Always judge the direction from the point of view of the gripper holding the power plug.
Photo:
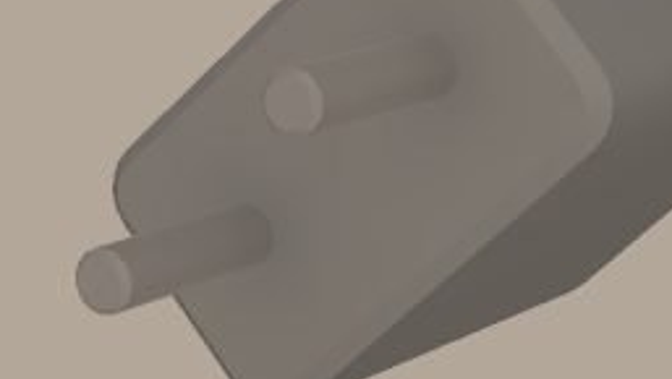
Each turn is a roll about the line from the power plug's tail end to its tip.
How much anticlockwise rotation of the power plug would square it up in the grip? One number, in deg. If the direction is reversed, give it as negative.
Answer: 26.4
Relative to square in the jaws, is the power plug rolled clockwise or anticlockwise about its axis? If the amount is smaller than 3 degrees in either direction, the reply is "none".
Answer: Clockwise
